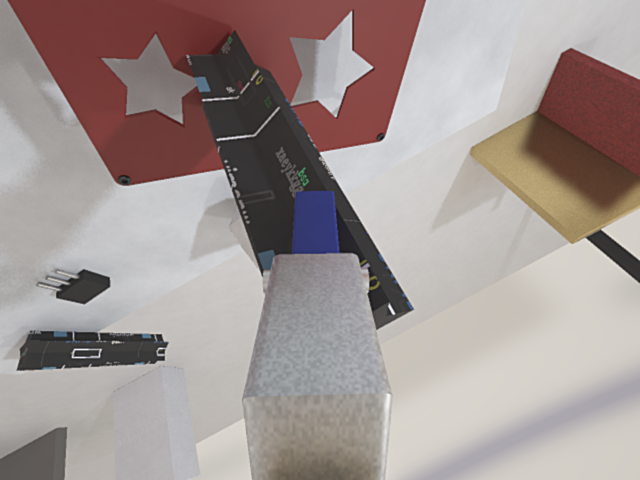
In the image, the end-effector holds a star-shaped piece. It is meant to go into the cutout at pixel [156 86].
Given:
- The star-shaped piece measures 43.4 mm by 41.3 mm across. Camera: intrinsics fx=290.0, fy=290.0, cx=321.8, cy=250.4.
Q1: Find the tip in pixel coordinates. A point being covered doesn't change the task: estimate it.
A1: [229, 77]

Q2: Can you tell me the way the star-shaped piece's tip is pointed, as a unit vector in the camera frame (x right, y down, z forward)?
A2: [-0.39, -0.80, 0.46]

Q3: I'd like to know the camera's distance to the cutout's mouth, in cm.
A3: 19.1 cm

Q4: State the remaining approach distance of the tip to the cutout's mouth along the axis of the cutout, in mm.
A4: 1.6 mm

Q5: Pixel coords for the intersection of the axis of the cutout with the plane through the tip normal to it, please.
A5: [156, 88]

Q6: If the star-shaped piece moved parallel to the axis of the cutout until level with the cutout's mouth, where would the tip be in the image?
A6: [229, 76]

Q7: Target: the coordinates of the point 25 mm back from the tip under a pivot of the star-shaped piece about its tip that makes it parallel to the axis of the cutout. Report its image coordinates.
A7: [241, 99]

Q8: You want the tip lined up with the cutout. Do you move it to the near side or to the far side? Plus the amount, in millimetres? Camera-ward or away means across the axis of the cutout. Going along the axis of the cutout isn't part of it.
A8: 2.7 mm to the near side

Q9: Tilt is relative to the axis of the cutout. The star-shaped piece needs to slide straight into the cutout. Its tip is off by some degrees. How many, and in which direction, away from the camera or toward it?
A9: 4 degrees, toward the camera.

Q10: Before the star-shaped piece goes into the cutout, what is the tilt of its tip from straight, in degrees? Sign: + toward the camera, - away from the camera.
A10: +4°

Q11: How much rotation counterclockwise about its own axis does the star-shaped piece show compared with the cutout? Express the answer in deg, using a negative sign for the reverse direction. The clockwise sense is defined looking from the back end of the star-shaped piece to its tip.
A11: 4

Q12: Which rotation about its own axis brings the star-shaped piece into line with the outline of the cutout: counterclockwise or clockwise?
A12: clockwise

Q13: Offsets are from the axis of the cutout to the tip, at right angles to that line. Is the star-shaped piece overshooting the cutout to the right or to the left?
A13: right

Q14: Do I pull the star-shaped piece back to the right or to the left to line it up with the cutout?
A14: left
